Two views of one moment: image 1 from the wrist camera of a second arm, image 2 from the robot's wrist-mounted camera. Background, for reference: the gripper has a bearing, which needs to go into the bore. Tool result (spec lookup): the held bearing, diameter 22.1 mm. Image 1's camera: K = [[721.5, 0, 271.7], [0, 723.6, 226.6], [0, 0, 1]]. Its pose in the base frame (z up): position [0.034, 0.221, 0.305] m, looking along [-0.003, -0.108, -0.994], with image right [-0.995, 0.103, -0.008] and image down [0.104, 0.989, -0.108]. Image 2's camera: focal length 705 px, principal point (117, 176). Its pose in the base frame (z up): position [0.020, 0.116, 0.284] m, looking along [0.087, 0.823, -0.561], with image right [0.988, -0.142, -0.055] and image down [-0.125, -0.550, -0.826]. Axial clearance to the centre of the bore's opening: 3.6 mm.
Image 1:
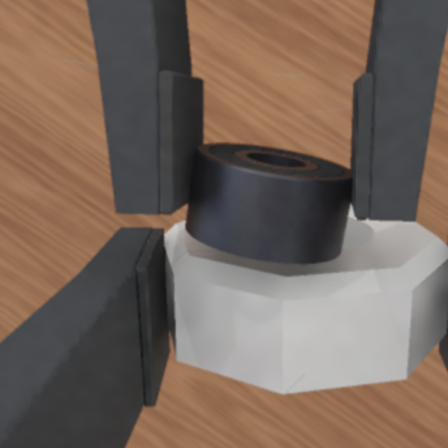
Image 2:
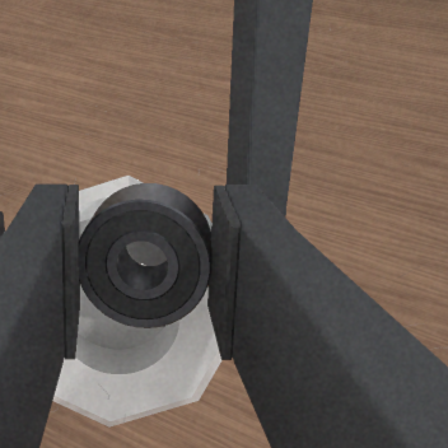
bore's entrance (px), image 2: (119, 318)
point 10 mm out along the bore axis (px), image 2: (119, 340)
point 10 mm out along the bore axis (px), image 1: (305, 169)
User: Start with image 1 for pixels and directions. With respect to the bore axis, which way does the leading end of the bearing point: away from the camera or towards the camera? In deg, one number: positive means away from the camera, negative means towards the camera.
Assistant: -2
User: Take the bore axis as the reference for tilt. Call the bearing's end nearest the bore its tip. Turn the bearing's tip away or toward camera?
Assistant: away
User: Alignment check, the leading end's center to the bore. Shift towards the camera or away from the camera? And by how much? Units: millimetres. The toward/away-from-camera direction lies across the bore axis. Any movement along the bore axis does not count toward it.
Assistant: away, 15.1 mm
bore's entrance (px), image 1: (304, 230)
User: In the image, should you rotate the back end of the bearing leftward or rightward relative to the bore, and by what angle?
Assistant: Leftward, 9°
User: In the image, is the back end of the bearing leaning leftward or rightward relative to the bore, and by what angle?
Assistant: Rightward, 9°
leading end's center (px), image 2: (149, 243)
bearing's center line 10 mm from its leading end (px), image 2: (142, 263)
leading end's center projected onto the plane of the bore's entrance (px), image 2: (148, 238)
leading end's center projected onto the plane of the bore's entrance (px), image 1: (263, 261)
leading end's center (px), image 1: (263, 236)
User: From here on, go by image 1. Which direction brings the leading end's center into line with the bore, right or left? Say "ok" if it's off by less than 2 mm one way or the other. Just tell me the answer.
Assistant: right
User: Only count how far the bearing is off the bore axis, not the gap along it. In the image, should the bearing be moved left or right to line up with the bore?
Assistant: Right
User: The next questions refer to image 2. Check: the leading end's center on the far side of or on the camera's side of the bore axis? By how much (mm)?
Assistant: camera's side, 14.9 mm
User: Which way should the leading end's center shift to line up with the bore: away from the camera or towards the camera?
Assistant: away
